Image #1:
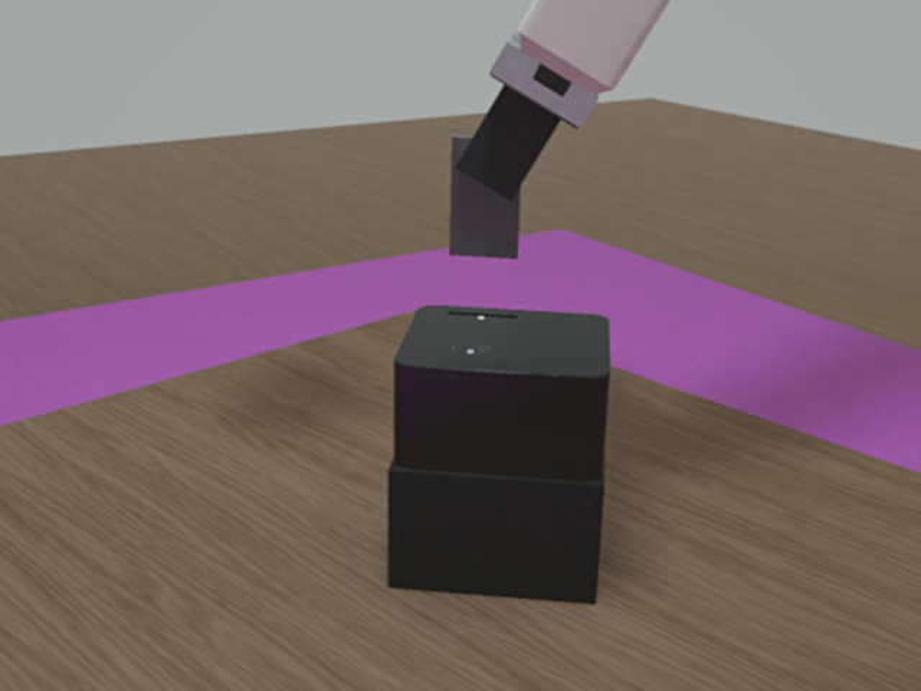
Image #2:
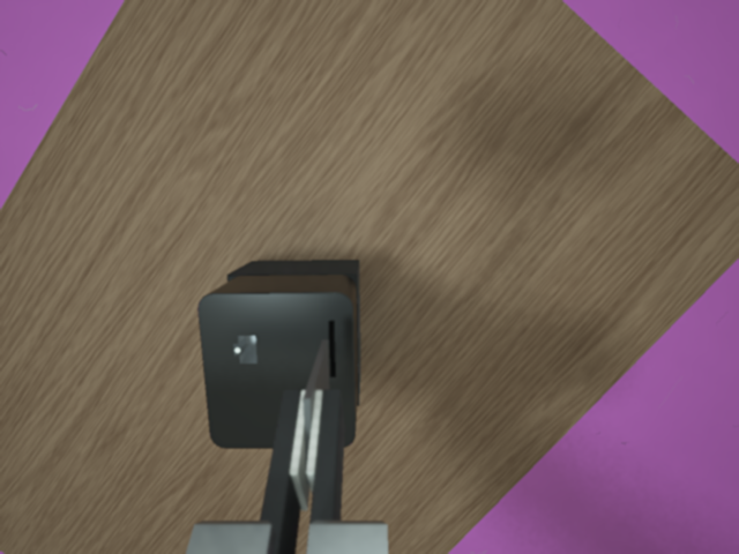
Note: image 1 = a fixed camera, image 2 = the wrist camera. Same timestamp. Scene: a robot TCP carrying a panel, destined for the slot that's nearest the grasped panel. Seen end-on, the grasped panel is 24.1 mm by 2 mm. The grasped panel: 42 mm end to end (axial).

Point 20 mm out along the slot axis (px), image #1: x=483, y=261
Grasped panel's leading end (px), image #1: x=483, y=256
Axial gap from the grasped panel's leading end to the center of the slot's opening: 2.17 cm
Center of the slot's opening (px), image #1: x=482, y=314
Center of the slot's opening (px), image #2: x=332, y=349
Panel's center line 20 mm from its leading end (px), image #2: x=319, y=399
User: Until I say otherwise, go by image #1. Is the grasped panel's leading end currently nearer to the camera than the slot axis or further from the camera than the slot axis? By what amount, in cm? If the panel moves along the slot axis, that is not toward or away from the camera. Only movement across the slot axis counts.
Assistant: 0.01 cm nearer
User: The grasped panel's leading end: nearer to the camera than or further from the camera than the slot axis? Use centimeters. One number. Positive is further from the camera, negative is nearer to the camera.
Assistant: -0.01
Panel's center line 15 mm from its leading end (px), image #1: x=484, y=214
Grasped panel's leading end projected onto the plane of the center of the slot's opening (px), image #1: x=481, y=315
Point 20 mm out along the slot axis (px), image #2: x=327, y=370
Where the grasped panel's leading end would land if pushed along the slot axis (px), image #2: x=331, y=349
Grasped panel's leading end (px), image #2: x=326, y=371
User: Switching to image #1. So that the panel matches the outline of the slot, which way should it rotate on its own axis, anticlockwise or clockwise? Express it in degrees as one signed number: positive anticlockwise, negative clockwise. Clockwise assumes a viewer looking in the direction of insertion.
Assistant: 0
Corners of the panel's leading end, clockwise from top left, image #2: x=322, y=339, x=328, y=339, x=330, y=402, x=324, y=402
